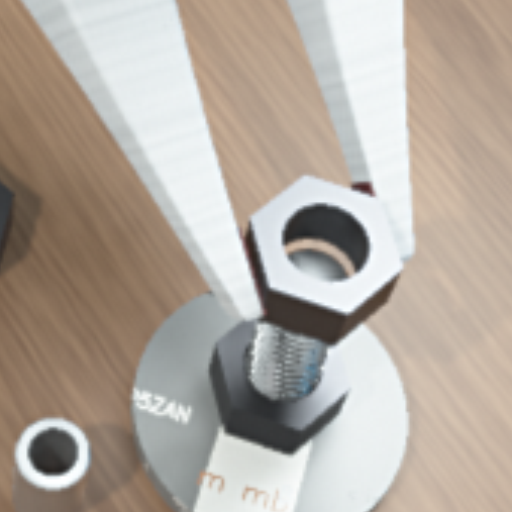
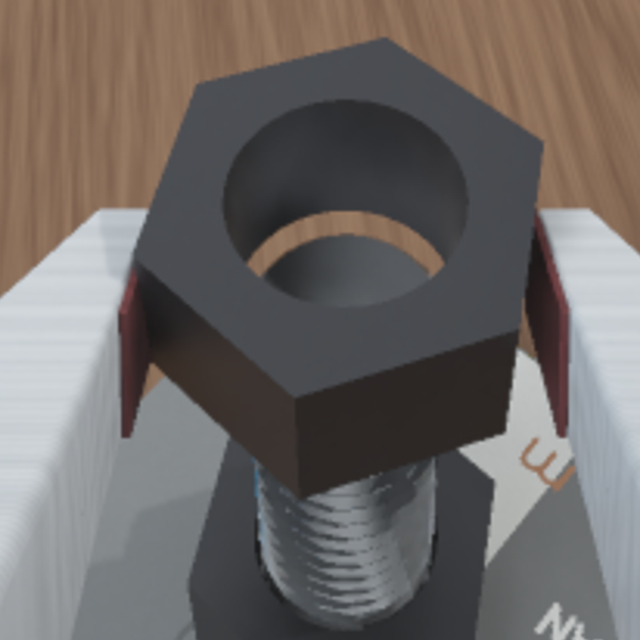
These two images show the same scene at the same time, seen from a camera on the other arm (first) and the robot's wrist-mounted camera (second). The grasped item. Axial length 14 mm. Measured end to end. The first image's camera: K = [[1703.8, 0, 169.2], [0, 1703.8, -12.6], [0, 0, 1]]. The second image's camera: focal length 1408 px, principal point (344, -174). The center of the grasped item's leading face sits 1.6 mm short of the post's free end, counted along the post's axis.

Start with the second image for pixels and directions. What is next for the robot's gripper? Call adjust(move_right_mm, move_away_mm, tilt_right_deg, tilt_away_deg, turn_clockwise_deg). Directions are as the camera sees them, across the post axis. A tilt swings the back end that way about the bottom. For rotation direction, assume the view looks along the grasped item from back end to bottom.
adjust(0.0, 0.0, 0, 0, 0)
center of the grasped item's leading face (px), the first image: (313, 278)
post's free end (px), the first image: (312, 282)
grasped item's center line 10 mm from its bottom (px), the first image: (322, 251)
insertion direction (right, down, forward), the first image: [-0.10, 0.62, 0.78]
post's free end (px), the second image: (346, 317)
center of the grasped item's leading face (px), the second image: (346, 306)
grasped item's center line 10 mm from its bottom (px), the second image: (345, 227)
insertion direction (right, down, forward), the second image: [0.00, 0.77, 0.64]
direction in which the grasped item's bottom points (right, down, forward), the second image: [0.00, 0.77, 0.64]
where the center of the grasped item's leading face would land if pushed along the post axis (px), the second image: (346, 318)
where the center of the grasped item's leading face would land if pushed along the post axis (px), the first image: (312, 282)
